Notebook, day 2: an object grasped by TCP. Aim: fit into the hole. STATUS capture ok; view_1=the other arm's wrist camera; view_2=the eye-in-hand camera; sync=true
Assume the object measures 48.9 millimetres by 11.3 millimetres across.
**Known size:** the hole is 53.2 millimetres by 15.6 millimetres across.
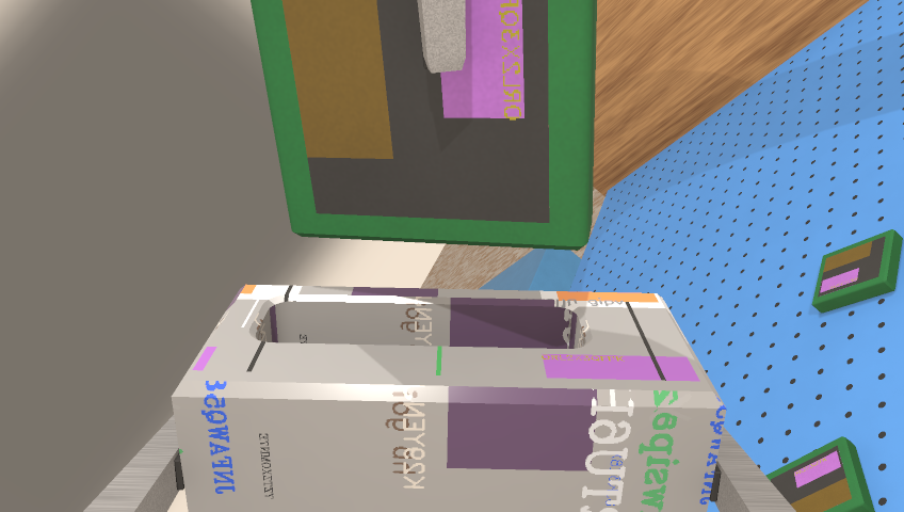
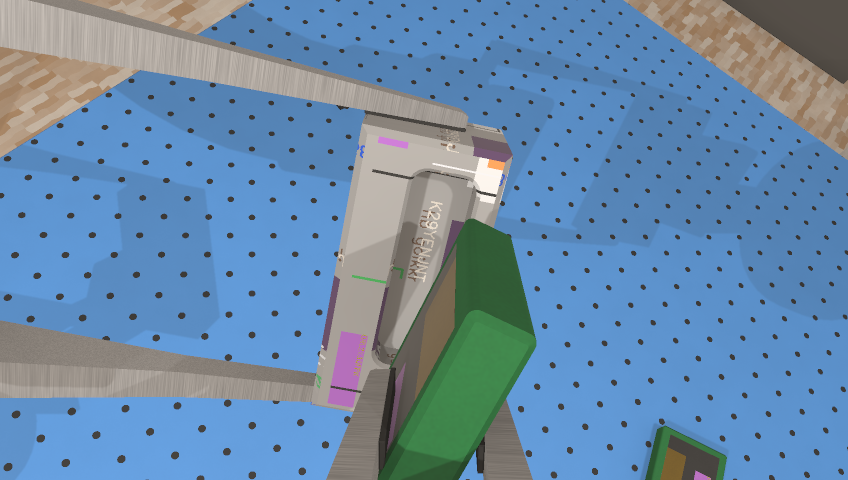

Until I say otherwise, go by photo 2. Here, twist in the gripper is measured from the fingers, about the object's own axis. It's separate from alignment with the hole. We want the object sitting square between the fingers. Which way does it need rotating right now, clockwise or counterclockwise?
It needs rotating counterclockwise, by 24°.
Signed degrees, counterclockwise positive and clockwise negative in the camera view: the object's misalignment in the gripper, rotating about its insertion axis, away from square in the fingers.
-24°
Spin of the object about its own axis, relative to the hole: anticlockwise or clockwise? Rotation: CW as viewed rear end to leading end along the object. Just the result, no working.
clockwise
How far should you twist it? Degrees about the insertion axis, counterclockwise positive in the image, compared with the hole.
+13
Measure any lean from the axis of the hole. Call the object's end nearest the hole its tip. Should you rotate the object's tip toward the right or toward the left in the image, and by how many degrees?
Toward the left, 3°
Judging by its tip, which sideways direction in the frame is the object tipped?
Right
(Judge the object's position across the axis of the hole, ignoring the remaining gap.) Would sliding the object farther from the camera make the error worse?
Yes
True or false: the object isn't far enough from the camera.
False
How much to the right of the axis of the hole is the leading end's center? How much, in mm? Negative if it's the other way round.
+4.1
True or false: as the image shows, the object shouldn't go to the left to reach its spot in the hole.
False
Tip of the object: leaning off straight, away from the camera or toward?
Away
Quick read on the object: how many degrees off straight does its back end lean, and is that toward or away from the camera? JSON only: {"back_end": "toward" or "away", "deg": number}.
{"back_end": "toward", "deg": 6}
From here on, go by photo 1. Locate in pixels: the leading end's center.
(439, 231)
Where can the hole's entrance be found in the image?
(422, 319)
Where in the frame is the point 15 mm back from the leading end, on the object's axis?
(432, 144)
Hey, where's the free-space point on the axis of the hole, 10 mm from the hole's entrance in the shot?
(422, 264)
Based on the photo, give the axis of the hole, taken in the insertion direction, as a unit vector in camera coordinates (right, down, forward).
[-0.02, 0.92, 0.38]
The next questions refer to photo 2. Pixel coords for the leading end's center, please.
(442, 317)
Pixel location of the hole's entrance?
(423, 277)
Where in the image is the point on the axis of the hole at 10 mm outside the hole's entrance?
(423, 296)
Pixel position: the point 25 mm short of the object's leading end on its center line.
(438, 367)
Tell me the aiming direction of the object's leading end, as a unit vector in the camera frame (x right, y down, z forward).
[0.05, -0.28, 0.96]
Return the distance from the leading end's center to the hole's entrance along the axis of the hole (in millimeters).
13.8
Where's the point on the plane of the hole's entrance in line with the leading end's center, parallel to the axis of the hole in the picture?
(440, 291)
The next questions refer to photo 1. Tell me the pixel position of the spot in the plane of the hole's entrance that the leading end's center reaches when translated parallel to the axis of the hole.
(438, 306)
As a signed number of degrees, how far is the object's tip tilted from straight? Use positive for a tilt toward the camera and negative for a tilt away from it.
-4°
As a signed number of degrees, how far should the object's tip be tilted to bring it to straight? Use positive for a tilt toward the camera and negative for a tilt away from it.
+4°
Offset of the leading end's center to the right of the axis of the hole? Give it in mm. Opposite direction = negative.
+2.8
